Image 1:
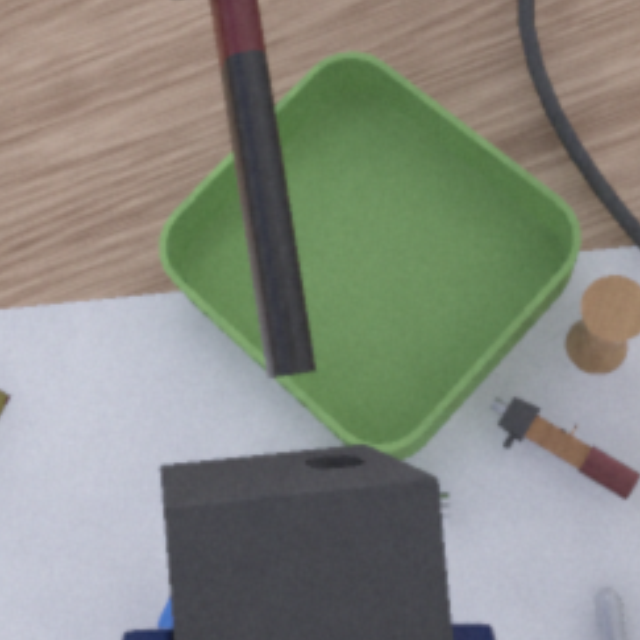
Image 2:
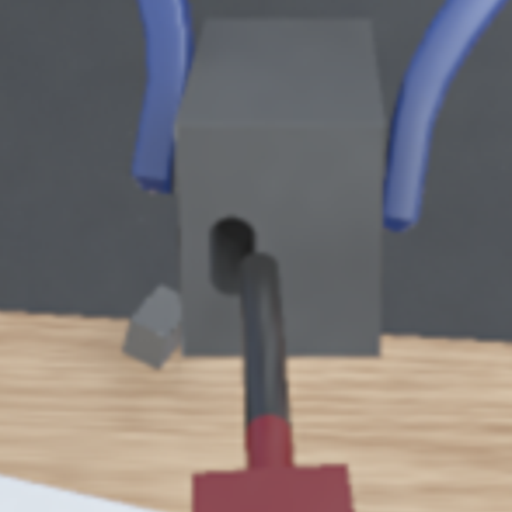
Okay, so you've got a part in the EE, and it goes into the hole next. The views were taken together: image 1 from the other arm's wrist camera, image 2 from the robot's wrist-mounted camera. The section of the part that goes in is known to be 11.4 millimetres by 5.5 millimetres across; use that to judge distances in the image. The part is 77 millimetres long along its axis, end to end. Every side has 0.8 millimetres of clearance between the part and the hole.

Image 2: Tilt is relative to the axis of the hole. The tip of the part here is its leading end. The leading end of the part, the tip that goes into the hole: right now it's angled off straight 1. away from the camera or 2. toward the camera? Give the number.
2
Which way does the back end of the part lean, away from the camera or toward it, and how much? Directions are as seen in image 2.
Away from the camera, 2 degrees.
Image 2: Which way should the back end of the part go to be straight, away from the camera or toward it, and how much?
Toward the camera, 2 degrees.
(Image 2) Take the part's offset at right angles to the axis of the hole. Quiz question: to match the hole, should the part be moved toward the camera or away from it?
Away from it
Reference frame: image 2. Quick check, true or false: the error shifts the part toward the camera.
True
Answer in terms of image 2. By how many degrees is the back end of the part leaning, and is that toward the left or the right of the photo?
4°, toward the right.
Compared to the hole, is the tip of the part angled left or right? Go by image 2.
Left.
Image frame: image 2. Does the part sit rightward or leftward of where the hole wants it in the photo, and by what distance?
Rightward, 4.5 mm
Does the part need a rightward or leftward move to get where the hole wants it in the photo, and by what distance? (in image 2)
Leftward, 4.5 mm
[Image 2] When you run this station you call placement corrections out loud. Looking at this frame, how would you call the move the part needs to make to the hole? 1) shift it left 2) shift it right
1
